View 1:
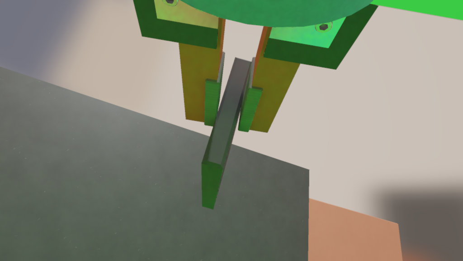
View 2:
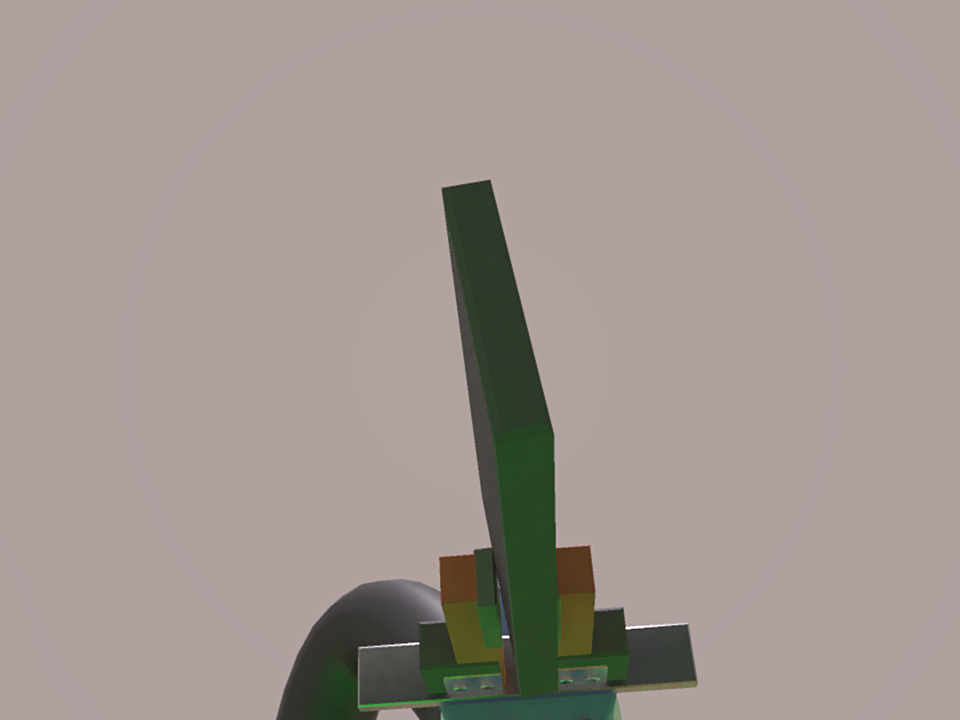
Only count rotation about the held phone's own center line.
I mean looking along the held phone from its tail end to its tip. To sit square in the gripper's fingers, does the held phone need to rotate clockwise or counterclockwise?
Counterclockwise
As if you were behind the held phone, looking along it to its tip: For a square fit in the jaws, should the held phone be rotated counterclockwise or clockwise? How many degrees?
Counterclockwise, 7 deg
